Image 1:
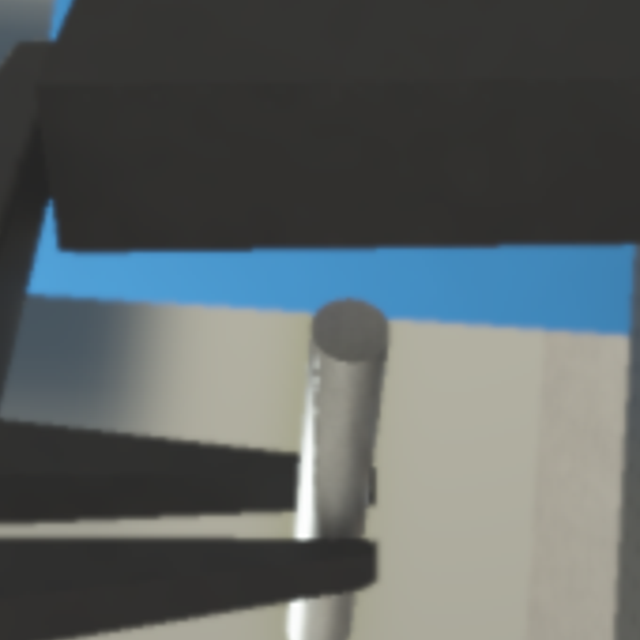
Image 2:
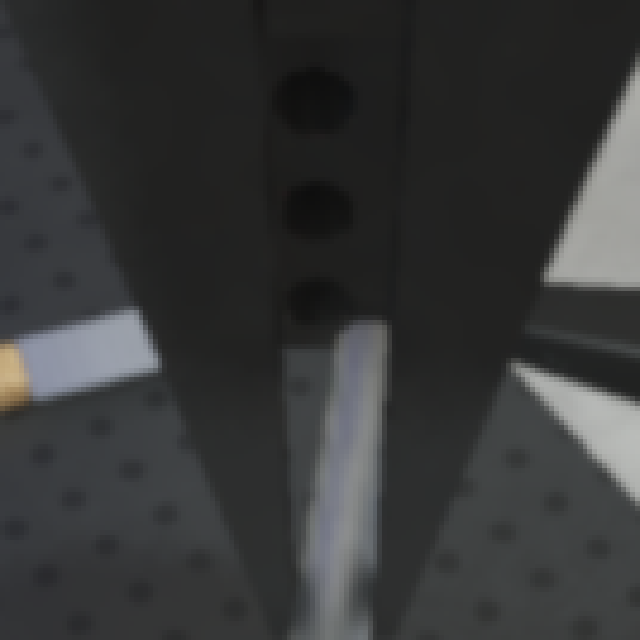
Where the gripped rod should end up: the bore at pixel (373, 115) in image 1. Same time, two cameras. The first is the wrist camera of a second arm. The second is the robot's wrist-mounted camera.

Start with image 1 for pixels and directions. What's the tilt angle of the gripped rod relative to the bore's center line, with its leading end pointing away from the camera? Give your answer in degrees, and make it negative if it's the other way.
-7

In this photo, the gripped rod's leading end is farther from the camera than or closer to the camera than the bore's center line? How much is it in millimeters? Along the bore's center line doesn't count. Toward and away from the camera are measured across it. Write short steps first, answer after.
Image 1: leading end at [350, 329], bore at [373, 115]
Image 2: leading end at [372, 347], bore at [317, 212]
Let g be the gap along the axis, d the offset away from image 1's camera, and s the offset to the right in image 1
s ≈ -2.2 mm
In image 1 it looks 20.3 mm out along the axis: 0.84 g - 0.54 d - 0.01 s = 20.3
In image 2 it looks 6.1 mm across the axis (right is positive): -1.0 d + 0.03 s = 6.1
Solving: g = 20.2 mm, d = -6.2 mm
So: 6.2 mm closer

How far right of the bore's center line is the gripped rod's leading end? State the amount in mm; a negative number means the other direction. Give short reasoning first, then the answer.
Leading end at [350, 329], bore at [373, 115]
Gap along the axis ≈ 20.2 mm
Pushed straight in, it lands at [349, 153]
Its miss has a component of 24.1 px left
Scale that way ≈ 11.06 px/mm
Offset = 24.1 / 11.06 = 2.2 mm
So: -2.2

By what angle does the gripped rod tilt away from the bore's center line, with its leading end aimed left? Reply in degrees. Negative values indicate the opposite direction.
-4
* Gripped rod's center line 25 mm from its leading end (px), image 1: [334, 486]
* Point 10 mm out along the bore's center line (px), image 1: [372, 202]
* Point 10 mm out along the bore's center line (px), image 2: [316, 284]
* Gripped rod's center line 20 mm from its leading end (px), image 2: [349, 499]
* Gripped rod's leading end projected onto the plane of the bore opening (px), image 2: [371, 197]

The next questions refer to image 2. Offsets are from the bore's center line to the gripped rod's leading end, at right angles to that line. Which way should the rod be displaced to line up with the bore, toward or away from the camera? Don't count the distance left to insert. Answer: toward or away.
away

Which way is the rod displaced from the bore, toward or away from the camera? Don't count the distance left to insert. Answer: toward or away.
toward
